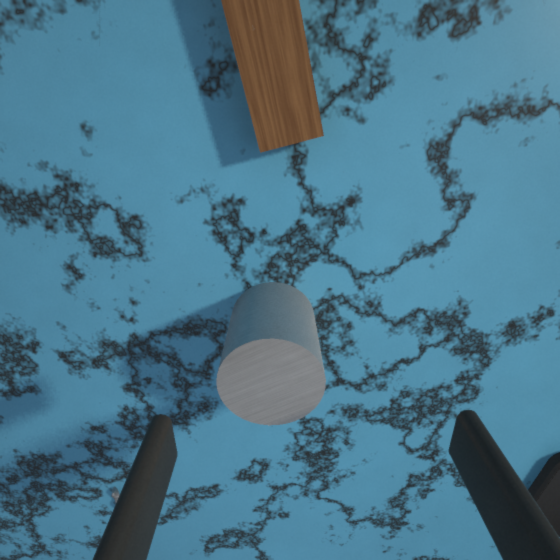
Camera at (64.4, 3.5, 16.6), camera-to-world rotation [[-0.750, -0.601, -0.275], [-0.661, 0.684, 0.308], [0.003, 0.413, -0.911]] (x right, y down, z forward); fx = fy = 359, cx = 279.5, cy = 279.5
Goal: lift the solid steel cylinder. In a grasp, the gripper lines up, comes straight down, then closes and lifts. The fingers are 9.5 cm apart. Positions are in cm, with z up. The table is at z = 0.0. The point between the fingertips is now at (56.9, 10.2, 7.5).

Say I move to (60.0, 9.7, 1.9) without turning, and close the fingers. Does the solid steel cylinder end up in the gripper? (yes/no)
no

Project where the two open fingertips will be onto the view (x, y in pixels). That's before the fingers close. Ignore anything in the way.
(158, 298) and (365, 294)

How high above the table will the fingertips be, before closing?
1.9 cm

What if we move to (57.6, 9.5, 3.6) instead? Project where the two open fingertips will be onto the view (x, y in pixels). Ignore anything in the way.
(194, 346) and (413, 343)

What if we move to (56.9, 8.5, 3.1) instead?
(223, 334) and (438, 330)

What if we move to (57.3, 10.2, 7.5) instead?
(166, 429) and (443, 425)
